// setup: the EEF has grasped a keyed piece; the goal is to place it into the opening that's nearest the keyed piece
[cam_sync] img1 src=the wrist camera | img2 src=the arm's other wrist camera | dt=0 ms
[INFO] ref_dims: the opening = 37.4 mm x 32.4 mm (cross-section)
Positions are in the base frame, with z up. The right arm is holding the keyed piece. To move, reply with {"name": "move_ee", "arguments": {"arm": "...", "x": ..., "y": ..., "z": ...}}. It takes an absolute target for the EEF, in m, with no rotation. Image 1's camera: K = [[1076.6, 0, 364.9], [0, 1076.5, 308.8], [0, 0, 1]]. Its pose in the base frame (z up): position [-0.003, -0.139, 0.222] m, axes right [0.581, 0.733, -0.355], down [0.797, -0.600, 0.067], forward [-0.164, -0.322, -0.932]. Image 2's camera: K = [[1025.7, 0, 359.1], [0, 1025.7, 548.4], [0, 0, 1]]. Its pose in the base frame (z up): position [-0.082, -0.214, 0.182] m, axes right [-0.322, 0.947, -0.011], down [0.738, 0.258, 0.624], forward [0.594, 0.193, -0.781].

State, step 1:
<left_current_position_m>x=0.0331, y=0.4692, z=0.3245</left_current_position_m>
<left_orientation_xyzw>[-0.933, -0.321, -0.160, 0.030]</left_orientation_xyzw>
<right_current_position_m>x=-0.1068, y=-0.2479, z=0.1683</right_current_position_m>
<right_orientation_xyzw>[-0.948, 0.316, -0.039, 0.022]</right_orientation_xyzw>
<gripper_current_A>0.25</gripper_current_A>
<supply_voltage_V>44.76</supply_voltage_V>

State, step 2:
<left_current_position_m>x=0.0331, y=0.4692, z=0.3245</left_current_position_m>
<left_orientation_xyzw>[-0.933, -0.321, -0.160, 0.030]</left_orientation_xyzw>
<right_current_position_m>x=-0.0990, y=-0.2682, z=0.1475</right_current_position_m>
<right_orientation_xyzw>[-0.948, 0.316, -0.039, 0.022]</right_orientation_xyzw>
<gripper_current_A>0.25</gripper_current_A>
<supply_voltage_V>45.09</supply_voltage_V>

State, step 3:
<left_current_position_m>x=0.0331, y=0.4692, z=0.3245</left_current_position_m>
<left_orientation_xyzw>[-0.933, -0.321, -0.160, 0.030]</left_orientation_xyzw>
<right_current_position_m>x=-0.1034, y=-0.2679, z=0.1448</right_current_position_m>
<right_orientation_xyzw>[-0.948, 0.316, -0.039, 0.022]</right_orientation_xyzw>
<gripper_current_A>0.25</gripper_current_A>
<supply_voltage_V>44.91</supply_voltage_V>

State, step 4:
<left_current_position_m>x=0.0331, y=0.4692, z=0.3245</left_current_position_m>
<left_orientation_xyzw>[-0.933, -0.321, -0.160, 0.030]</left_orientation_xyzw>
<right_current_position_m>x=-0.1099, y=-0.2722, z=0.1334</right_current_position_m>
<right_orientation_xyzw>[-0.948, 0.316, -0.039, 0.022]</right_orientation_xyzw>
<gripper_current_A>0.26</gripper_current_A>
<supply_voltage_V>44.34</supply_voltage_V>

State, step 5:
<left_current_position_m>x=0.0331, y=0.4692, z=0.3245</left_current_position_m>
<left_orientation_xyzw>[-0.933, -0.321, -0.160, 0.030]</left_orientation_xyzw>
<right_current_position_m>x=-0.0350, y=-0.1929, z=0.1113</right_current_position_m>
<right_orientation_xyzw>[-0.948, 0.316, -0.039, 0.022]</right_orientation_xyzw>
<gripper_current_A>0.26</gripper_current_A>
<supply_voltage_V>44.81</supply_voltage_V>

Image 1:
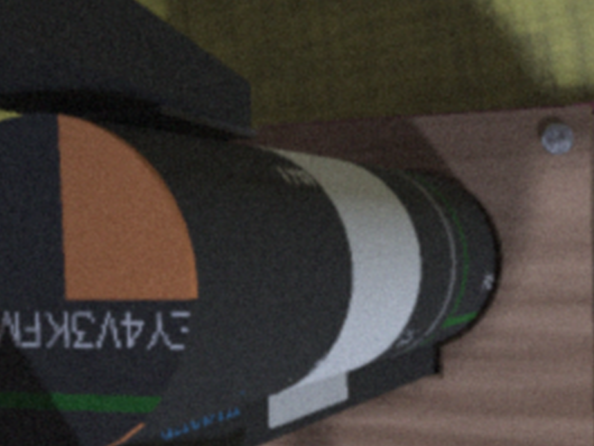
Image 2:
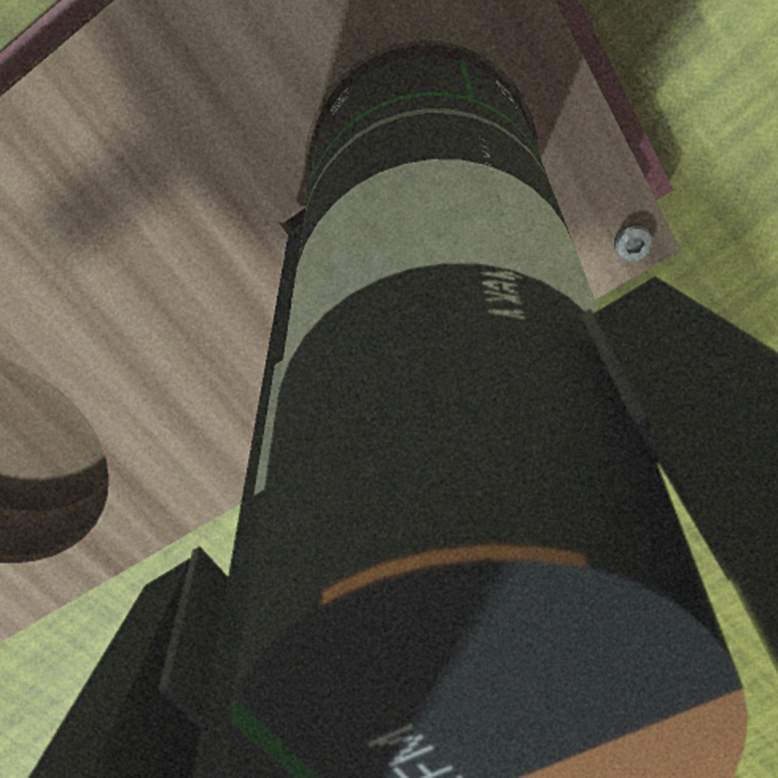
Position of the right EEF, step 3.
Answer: x=-0.1034, y=-0.2679, z=0.1448
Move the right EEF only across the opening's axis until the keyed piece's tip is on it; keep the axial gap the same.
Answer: {"name": "move_ee", "arguments": {"arm": "right", "x": -0.0350, "y": -0.1931, "z": 0.1113}}
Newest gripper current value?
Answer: 0.26 A
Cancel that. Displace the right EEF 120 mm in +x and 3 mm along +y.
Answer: {"name": "move_ee", "arguments": {"arm": "right", "x": 0.0850, "y": -0.1899, "z": 0.1113}}
